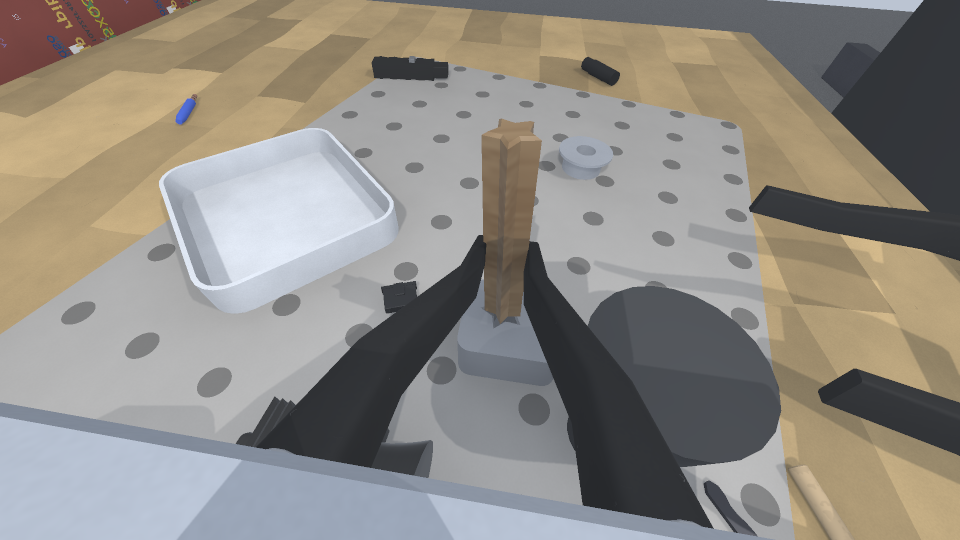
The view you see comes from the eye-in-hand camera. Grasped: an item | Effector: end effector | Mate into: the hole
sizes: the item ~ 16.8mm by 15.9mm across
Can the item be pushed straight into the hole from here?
Not yet. Swing the item's rear end 3° to the right, pivoting on its lower end. Turn it 14° clockwise, as seen from its rear end. Then slide it straight in.
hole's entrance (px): (503, 310)
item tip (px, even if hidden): (503, 309)
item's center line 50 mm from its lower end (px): (507, 232)
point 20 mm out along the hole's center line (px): (506, 285)
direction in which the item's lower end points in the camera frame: [0.02, 0.64, 0.76]
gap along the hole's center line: 1.2 mm
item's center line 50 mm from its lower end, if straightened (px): (514, 233)
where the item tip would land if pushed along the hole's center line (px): (503, 310)
